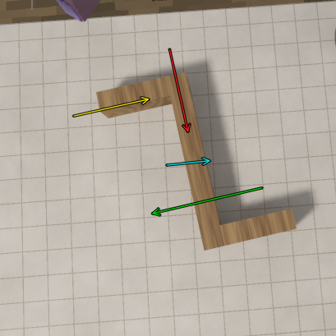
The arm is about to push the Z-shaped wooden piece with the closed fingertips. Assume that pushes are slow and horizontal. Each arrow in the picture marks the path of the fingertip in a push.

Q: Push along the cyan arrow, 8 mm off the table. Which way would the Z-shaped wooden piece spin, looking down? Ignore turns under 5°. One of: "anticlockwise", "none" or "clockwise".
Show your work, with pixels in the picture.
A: The push goes from (166, 165) to (209, 160).
In the picture, it goes mostly right.
The center of mass is at (196, 161).
The push's line passes through the center of mass.
Pushing right, through the center of mass, slides it with almost no turn.
Answer: none
